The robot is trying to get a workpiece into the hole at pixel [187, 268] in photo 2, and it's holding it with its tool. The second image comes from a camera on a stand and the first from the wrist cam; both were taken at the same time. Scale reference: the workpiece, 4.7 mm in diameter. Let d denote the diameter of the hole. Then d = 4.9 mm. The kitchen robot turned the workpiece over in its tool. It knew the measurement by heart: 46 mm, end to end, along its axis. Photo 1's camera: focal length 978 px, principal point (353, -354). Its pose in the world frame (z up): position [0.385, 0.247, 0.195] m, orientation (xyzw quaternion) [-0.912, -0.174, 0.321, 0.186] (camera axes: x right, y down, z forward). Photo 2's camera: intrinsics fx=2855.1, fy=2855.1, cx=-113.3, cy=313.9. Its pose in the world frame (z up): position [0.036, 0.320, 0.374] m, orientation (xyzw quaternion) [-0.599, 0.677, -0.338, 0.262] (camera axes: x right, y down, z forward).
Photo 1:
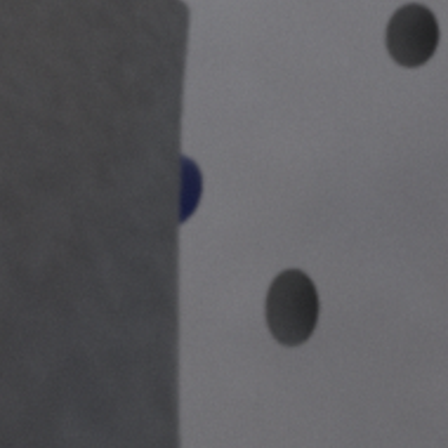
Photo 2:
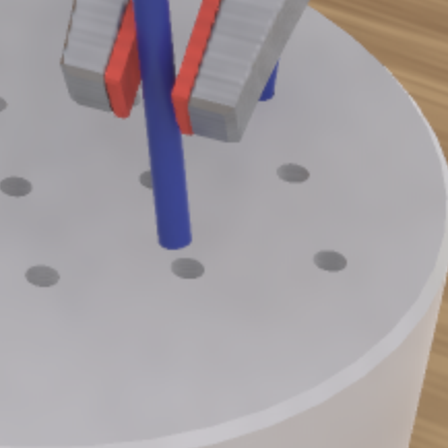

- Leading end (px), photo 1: (173, 190)
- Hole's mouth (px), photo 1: (291, 307)
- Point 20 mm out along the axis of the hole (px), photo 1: (102, 319)
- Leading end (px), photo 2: (175, 240)
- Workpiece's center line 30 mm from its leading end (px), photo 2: (156, 54)
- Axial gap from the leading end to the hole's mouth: 0.0106 m
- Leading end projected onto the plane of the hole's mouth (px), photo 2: (166, 299)
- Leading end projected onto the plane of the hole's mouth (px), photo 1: (260, 196)
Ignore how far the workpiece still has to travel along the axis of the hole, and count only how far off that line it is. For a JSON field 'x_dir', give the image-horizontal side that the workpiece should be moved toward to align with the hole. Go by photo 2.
right
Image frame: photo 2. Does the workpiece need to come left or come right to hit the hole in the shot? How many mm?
Right, 2.3 mm
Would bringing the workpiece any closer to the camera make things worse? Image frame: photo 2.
Yes
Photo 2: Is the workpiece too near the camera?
Yes
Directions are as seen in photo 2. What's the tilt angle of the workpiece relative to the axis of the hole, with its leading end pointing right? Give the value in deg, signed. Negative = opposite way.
12
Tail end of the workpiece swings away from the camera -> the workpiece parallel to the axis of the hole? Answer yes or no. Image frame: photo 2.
No
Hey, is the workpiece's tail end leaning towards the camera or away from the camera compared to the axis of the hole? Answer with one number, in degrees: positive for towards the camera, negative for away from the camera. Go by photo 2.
-2
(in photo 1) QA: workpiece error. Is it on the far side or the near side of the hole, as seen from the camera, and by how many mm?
Far side, 3.4 mm
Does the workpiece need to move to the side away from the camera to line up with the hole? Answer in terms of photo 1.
No
